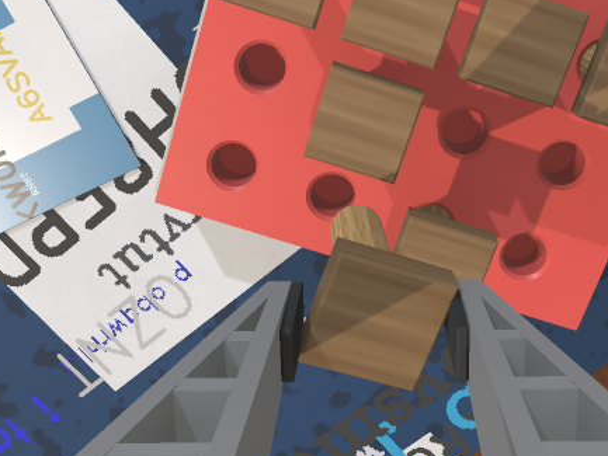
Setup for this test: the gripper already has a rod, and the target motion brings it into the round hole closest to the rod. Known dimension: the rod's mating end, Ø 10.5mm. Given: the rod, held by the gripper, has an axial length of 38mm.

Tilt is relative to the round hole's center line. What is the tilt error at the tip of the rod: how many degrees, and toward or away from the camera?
2° toward the camera

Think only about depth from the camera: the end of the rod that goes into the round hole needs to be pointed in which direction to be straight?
Away from the camera

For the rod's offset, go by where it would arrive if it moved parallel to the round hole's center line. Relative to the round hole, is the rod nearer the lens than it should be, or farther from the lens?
Nearer

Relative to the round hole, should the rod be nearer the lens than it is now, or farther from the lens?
Farther

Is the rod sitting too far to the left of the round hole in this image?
No

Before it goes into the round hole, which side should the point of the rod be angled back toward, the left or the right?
It should be angled back toward the right.
